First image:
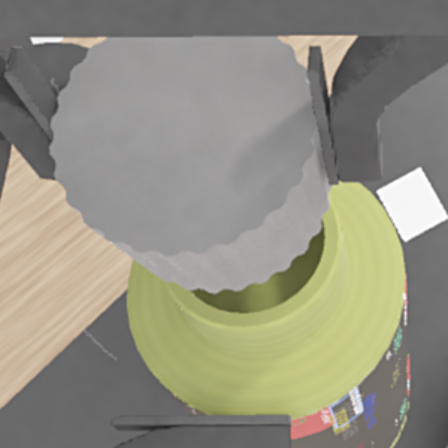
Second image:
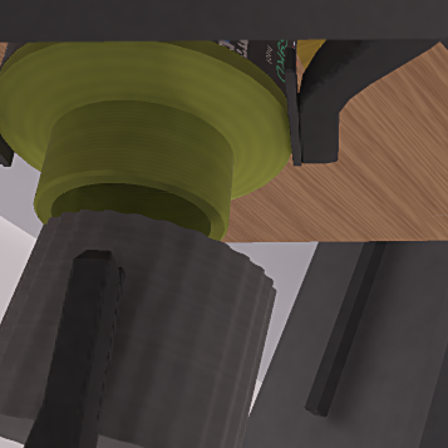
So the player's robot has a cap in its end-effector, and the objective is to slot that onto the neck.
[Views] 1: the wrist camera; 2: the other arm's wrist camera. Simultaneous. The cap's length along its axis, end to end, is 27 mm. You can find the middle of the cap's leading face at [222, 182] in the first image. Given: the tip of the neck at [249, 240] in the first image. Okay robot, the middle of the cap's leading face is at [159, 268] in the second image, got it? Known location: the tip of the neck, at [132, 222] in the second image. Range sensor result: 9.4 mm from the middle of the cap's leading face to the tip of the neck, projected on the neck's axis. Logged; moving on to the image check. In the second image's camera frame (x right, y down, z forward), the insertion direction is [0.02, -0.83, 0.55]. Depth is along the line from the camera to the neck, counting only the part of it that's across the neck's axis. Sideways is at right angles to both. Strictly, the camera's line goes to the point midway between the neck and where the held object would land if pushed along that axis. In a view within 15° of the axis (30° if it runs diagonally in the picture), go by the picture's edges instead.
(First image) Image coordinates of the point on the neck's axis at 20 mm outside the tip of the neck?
[226, 186]
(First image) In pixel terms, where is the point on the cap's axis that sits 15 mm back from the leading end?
[202, 152]
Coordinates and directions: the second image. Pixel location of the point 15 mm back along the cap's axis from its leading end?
[128, 365]
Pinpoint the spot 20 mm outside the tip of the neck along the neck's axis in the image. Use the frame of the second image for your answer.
[112, 342]
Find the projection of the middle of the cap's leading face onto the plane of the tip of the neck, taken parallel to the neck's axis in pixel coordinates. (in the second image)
[167, 213]
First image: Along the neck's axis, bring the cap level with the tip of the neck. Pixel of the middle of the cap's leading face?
[233, 206]
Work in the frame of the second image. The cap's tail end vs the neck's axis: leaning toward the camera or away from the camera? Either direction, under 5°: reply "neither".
neither
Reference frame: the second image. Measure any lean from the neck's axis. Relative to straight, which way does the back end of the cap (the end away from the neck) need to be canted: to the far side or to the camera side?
Camera side
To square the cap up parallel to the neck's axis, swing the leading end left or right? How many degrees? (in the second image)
10° left
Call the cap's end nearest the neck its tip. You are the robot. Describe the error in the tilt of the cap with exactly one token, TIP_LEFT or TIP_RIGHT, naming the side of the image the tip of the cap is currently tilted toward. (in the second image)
TIP_RIGHT
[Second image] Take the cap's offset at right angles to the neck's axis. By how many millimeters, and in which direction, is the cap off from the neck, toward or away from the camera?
5 mm toward the camera
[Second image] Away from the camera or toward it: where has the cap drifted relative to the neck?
Toward it
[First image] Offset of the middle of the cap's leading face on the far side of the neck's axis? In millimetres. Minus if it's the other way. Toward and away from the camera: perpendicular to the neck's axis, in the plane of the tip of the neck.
7
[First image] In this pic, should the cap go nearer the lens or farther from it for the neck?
Nearer
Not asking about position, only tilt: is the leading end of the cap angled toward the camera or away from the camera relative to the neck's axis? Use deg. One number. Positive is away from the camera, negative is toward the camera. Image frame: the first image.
10
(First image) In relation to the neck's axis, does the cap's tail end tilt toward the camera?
Yes
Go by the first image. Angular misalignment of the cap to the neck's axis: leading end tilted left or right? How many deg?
4° right
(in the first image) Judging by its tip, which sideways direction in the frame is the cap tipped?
Right
